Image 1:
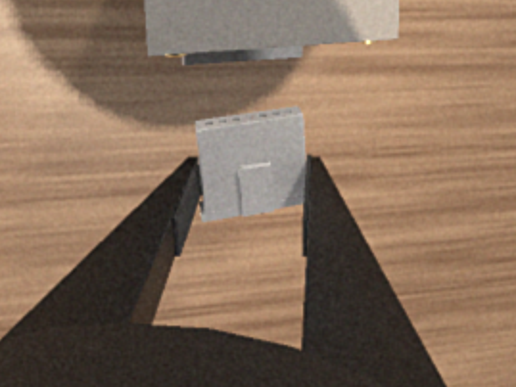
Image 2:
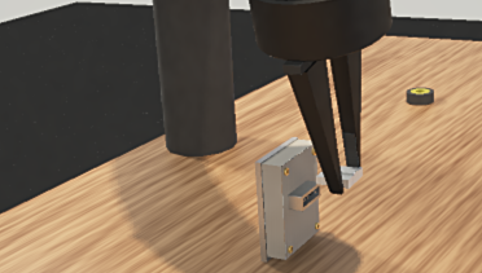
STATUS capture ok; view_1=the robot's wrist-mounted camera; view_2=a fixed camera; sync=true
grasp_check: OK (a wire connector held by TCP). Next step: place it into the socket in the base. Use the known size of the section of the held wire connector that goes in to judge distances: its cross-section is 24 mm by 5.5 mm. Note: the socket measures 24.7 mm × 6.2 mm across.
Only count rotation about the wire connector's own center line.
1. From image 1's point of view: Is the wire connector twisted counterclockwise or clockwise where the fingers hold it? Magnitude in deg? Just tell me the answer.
Counterclockwise, 14°
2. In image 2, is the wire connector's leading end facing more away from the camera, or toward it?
Away
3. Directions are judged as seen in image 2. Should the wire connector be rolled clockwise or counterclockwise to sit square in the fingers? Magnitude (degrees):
Counterclockwise, 14°
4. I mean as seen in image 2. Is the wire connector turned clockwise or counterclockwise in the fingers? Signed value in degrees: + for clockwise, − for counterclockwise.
14
